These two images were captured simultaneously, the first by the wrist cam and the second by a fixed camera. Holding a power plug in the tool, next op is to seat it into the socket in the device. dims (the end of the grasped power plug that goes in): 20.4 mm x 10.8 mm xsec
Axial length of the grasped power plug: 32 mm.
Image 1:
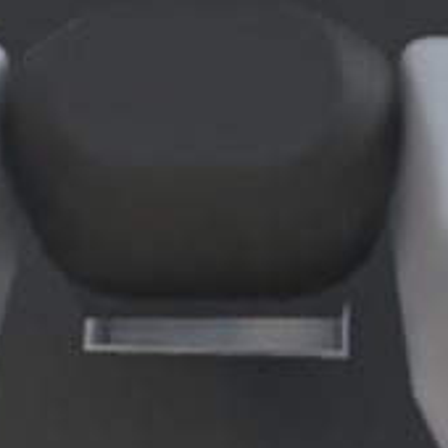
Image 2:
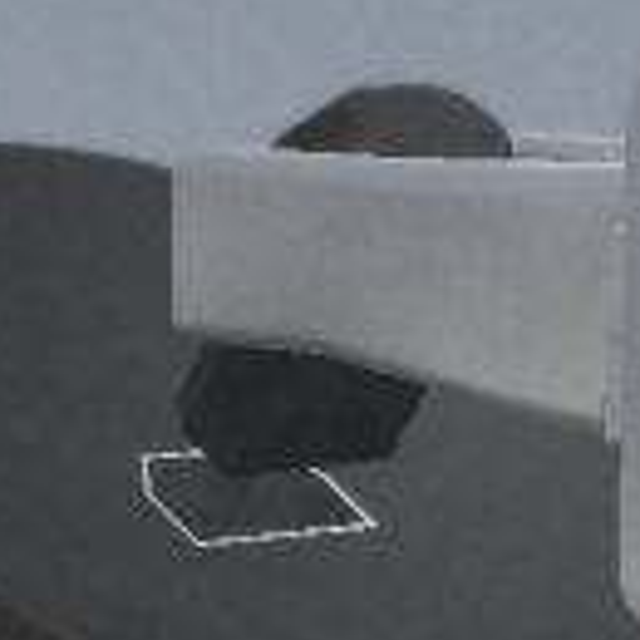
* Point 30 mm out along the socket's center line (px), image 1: (206, 128)
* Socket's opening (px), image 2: (245, 493)
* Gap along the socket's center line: 6.5 mm
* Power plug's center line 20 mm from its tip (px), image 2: (366, 244)
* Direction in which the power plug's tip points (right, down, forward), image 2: [-0.42, 0.70, 0.58]
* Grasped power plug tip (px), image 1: (215, 254)
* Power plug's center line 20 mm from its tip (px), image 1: (205, 162)
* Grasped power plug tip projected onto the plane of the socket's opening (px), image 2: (243, 492)
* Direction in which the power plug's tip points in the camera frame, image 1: [0.00, 0.33, 0.94]
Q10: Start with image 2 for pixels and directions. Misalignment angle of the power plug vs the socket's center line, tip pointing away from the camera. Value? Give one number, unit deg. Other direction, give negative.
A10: +1.8
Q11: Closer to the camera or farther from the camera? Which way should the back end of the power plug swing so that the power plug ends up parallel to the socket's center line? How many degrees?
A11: 1.8 degrees farther
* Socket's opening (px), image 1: (218, 282)
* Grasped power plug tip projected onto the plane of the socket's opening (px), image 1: (217, 281)
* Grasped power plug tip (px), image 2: (271, 431)
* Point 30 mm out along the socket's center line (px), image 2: (378, 204)
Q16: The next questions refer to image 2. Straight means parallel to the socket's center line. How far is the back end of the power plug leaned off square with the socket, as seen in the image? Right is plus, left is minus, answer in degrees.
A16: 2.1°
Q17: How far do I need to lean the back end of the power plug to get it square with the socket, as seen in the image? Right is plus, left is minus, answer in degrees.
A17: -2.1°
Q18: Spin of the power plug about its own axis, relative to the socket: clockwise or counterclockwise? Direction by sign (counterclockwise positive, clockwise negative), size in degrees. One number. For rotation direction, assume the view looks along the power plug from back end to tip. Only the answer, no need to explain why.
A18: +1.5
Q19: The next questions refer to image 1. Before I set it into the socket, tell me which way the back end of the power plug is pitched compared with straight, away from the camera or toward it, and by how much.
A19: Toward the camera by 2.7°
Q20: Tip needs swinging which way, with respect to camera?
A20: Toward the camera.
